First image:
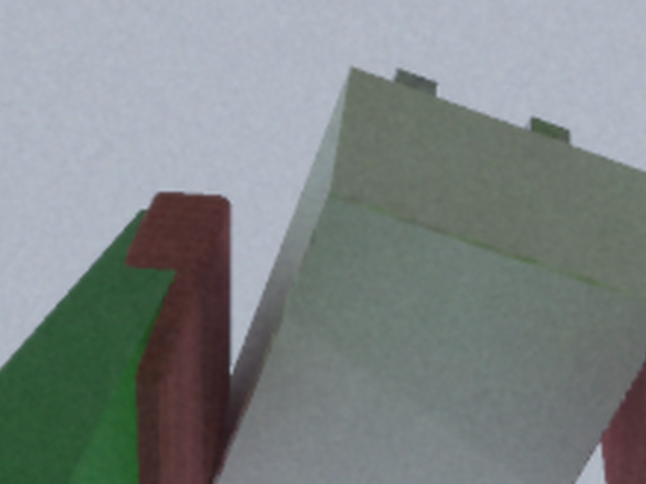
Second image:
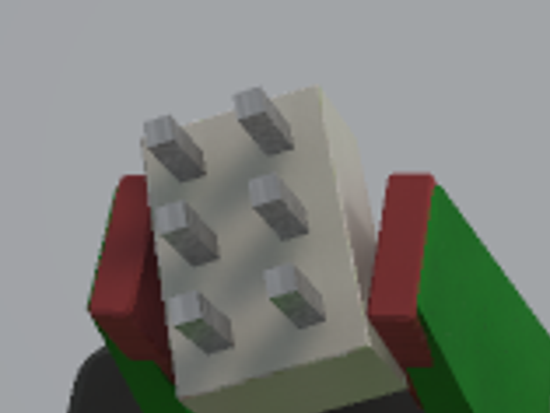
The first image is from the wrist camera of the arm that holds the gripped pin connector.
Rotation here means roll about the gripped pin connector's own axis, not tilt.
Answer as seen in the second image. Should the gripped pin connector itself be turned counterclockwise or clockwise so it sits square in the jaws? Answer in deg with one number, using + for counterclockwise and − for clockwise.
-17
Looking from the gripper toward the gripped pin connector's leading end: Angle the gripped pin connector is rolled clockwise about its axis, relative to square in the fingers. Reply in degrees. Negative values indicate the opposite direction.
17
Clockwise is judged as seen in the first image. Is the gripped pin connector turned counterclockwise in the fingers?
no
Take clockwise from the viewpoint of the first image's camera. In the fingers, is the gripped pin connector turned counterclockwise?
no
